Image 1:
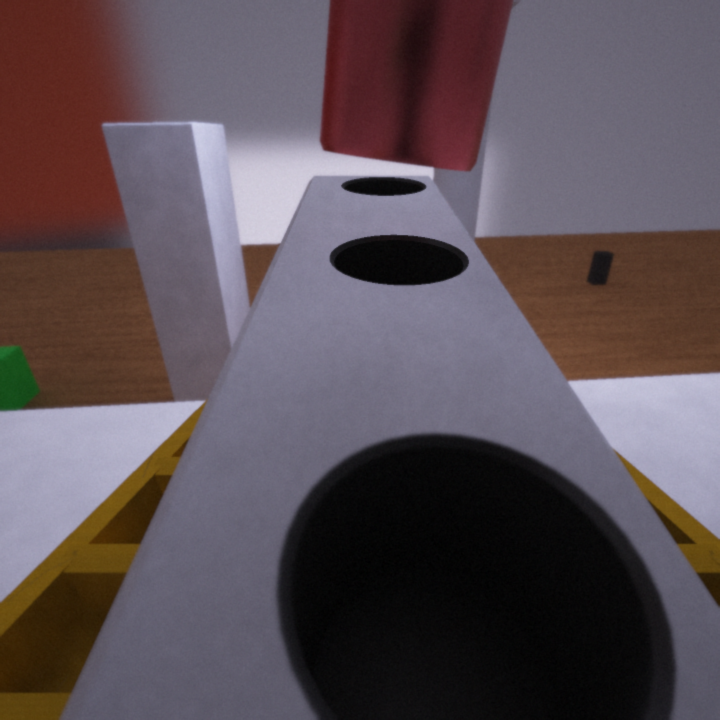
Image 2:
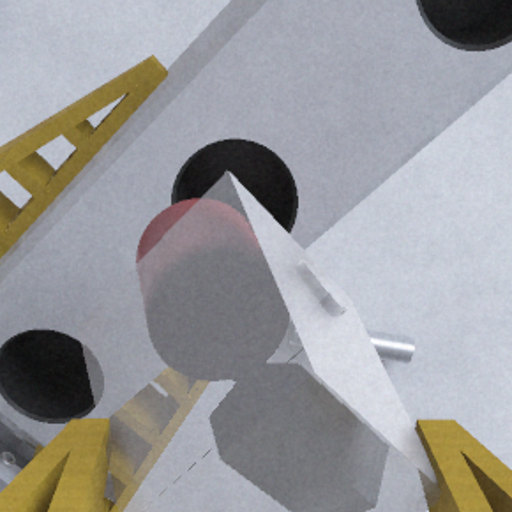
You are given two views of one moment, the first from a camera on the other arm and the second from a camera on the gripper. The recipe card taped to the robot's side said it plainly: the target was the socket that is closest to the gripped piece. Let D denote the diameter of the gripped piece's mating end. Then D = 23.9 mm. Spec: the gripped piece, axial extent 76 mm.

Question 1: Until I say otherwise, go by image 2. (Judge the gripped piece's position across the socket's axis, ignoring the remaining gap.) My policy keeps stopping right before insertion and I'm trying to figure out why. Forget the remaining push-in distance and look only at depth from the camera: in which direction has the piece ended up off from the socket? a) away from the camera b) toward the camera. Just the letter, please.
a

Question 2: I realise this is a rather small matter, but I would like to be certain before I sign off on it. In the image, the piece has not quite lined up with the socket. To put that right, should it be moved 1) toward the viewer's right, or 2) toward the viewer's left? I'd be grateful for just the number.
1

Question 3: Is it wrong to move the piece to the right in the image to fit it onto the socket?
No

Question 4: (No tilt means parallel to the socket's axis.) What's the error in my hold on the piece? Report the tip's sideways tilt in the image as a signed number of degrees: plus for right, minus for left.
-10°

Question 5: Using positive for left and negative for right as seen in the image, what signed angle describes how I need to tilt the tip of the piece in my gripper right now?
-10°
